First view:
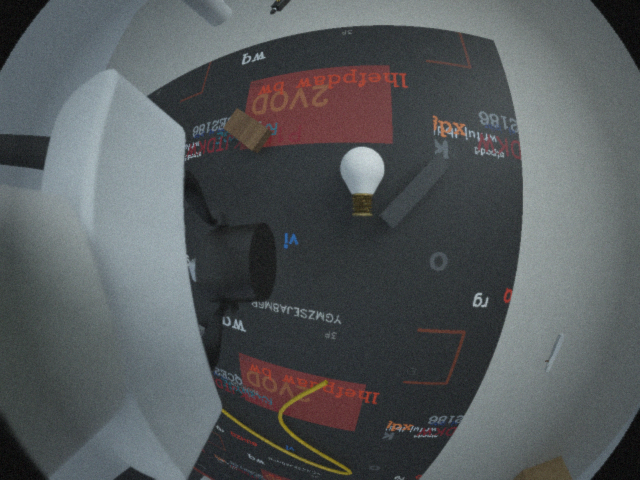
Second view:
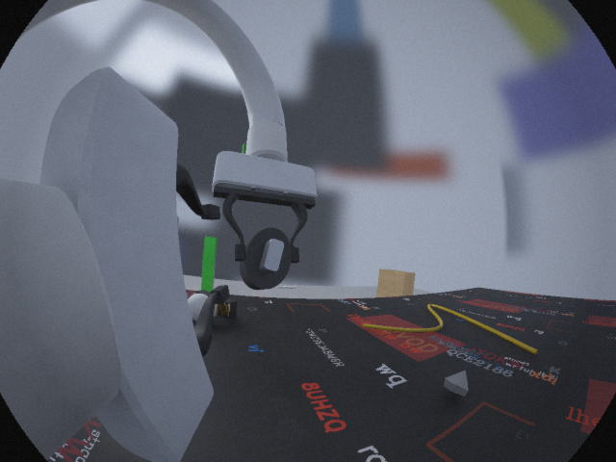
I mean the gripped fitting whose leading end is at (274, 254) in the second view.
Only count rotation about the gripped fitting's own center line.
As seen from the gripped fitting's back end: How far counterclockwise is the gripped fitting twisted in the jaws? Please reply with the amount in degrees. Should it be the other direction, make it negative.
17

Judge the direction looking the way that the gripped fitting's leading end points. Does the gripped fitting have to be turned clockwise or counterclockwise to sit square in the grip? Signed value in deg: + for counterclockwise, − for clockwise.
-17

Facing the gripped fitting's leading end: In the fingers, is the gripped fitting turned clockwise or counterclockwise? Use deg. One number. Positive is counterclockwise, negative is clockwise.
-17
